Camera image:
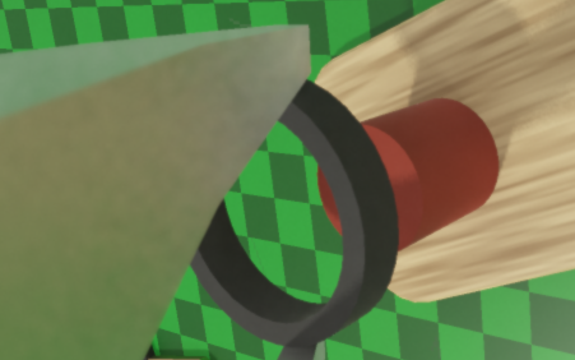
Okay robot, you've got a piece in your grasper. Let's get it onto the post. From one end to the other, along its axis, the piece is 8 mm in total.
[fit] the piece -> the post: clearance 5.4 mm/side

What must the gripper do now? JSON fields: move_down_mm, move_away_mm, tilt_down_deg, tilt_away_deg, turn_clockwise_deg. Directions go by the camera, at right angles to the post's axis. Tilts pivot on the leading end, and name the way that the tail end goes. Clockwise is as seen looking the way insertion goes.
{"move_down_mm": 2.7, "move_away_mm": -2.5, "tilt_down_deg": 0, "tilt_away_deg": 0, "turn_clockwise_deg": 0}
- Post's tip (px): (367, 191)
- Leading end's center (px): (295, 203)
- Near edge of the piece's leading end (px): (385, 165)
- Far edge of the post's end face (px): (324, 208)
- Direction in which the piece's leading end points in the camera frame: [0.55, -0.26, 0.79]
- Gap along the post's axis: 14.0 mm
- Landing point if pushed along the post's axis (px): (352, 180)
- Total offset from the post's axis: 3.7 mm
